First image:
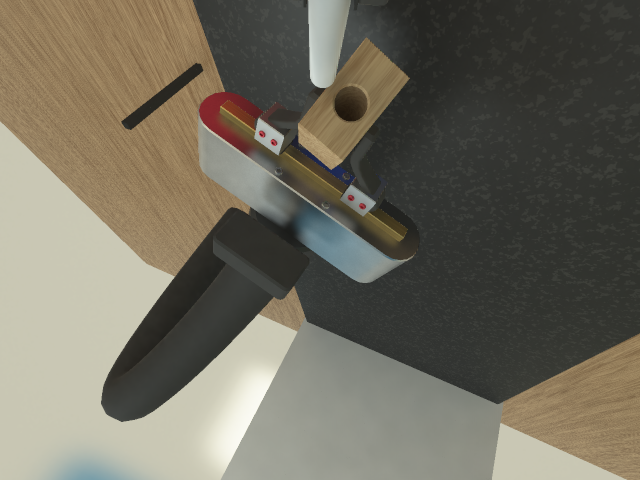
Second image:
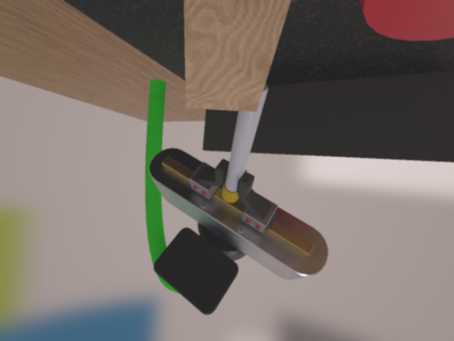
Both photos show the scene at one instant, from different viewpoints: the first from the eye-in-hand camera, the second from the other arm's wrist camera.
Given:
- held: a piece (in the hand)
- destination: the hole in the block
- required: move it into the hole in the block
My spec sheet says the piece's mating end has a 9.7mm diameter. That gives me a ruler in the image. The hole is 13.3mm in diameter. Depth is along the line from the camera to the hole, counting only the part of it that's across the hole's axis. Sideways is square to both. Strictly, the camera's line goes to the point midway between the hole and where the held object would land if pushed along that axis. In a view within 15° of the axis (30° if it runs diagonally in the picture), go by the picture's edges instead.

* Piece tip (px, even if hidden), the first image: (322, 75)
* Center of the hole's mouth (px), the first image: (351, 103)
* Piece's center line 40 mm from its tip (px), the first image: (327, 19)
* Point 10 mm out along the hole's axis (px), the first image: (355, 95)
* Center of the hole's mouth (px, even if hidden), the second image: (219, 75)
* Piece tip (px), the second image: (256, 85)
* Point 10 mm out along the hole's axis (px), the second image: (216, 97)
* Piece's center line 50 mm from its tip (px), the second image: (237, 163)
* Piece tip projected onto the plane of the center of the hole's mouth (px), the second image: (257, 78)
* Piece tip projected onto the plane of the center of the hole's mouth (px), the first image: (322, 77)
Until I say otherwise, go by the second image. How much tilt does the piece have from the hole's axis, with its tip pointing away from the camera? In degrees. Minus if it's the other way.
0.9
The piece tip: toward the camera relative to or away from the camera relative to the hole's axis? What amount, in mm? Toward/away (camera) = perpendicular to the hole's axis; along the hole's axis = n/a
Away, 2.9 mm
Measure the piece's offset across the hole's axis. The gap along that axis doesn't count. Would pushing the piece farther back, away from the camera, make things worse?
Yes
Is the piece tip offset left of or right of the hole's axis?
Right
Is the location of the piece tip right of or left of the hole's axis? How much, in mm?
Right, 14.3 mm
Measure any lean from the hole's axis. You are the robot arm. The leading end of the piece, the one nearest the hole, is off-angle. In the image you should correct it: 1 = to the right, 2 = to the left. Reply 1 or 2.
1
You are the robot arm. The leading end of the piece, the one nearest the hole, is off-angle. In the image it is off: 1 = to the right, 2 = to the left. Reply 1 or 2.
2
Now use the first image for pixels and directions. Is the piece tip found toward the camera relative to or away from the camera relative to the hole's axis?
Away
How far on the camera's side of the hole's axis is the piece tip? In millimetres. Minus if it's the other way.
-4.6
